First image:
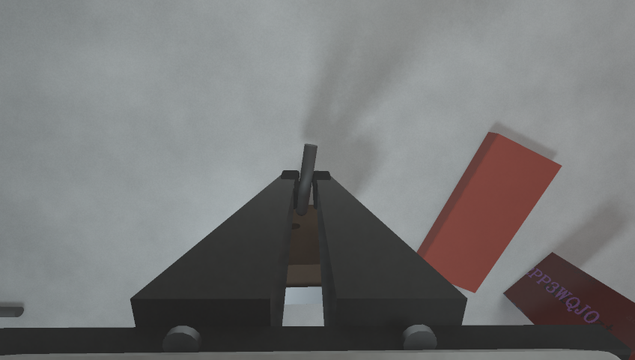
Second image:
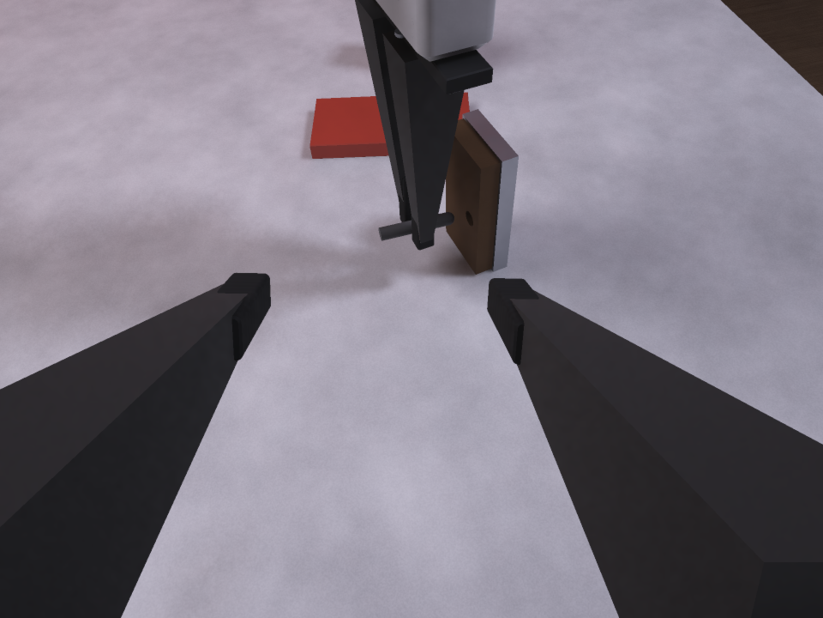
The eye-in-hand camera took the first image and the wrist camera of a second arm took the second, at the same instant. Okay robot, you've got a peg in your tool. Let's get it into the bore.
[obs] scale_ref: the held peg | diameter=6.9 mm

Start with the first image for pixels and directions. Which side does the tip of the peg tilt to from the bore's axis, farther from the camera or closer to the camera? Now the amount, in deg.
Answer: 1 degree farther

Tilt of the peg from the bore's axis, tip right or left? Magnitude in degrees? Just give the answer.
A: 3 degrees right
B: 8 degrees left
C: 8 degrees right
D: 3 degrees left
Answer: B
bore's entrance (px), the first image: (293, 226)
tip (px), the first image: (300, 215)
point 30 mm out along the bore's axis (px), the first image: (291, 174)
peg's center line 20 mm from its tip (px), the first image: (305, 181)
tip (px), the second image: (454, 217)
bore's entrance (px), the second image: (469, 218)
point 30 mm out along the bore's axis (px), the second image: (416, 237)
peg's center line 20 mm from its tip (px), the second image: (416, 225)
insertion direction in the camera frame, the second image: [0.91, -0.35, 0.21]
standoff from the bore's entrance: 6.6 mm
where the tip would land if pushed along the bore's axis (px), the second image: (465, 213)
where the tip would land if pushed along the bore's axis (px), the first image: (300, 226)

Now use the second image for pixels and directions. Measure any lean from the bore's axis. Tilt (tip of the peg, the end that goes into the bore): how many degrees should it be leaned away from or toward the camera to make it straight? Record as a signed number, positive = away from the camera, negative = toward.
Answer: 5°

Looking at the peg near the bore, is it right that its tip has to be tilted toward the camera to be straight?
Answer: No

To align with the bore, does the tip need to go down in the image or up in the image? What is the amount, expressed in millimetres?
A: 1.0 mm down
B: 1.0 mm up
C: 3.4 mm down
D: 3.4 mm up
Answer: C
